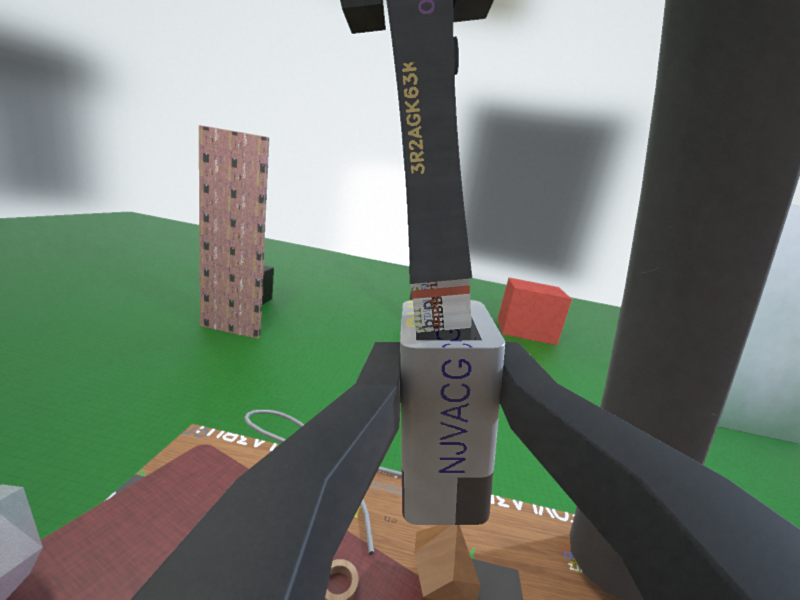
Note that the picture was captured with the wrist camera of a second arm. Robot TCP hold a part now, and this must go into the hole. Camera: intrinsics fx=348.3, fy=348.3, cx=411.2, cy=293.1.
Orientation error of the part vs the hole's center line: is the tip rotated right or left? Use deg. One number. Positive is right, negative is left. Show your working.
Tip at x=441, y=320
50 mm back along its center line: x=425, y=104
If it were straight, that would be at x=447, y=102
The difference has a component of 22.6 px left
At about 4.68 px/mm, that's 22.6 / 4.68 = 4.8 mm
Its back end leans asin(4.8 / 50) = 6° that way, so its tip points right
Final answer: 6

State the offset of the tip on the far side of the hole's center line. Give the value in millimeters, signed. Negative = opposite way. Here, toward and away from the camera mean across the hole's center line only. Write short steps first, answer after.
Tip at x=441, y=320, hole at x=446, y=327
Gap along the axis ≈ 0.8 mm
Pushed straight in, it lands at x=441, y=323
Its miss has a component of 4.1 px to the far side
Scale that way ≈ 1.54 px/mm
Offset = 4.1 / 1.54 = 2.7 mm
Final answer: 2.7
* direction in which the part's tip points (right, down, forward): [0.10, 0.95, 0.30]
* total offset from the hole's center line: 2.9 mm
